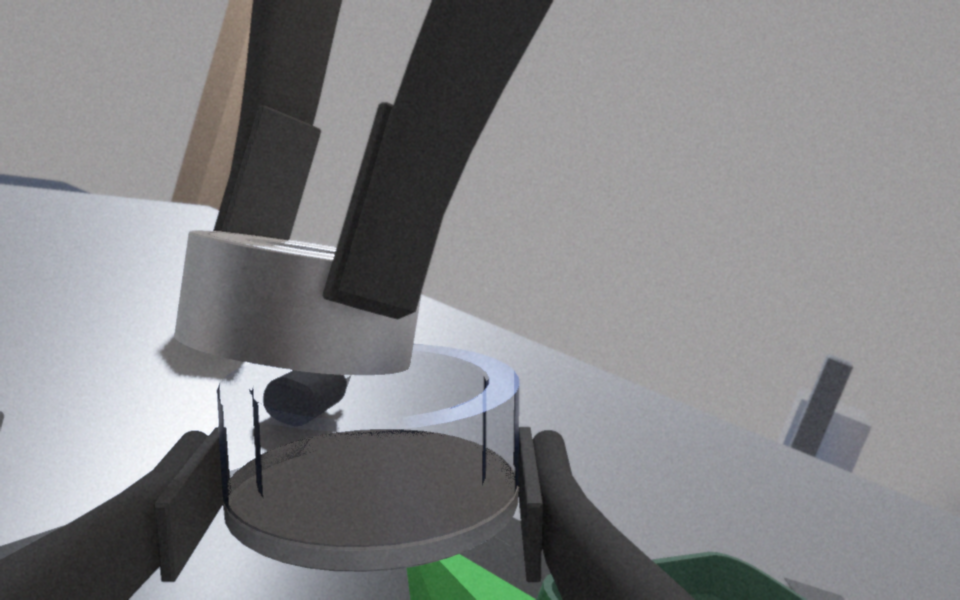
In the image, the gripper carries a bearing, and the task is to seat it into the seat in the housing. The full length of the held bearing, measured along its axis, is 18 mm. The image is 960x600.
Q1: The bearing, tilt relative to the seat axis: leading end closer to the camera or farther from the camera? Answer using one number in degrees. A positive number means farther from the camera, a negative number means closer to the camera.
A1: -5
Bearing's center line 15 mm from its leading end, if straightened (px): [292, 267]
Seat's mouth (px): [371, 379]
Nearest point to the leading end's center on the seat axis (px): [370, 346]
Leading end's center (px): [295, 348]
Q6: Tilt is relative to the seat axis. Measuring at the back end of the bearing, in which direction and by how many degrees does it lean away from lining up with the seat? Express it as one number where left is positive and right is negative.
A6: -10°
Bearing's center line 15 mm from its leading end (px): [307, 267]
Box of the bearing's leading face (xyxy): [174, 326, 409, 375]
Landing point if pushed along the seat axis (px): [296, 382]
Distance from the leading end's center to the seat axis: 13.5 mm
